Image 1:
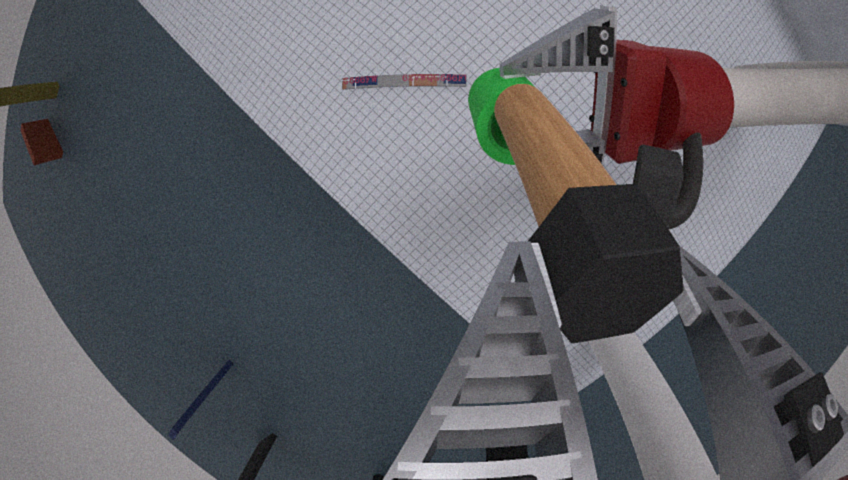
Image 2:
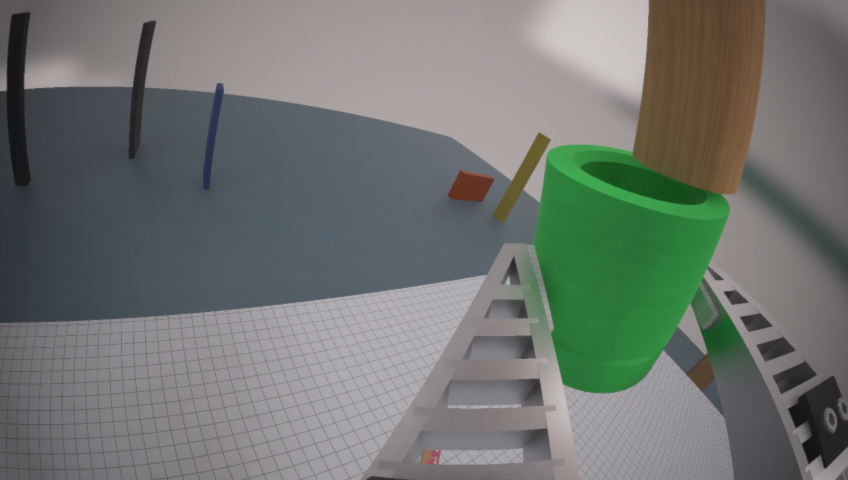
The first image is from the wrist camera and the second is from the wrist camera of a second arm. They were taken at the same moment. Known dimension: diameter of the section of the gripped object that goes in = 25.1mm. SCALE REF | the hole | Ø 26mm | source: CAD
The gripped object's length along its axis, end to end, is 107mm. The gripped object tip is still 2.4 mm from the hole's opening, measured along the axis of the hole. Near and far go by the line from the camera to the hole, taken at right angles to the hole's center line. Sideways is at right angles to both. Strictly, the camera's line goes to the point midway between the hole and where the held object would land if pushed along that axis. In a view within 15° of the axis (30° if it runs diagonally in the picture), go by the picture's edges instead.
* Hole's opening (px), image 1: (517, 128)
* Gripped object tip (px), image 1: (521, 109)
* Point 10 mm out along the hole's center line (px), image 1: (522, 137)
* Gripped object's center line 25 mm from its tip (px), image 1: (535, 131)
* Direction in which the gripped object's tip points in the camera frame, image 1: [0.03, -0.68, 0.73]
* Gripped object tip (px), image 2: (685, 169)
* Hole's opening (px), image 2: (640, 172)
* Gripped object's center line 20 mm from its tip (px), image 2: (702, 76)
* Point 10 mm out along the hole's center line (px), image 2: (650, 125)
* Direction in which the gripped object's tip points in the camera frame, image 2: [0.01, 0.86, 0.51]
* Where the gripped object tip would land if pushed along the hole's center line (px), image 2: (682, 180)
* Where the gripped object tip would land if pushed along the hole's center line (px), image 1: (520, 107)
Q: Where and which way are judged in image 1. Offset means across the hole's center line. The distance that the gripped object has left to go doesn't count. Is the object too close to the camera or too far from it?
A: Too close
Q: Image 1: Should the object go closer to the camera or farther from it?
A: Farther
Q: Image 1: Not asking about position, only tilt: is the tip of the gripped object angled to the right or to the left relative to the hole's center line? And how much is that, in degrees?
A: 0°
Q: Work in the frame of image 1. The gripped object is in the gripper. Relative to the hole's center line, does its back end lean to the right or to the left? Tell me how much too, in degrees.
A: 0°
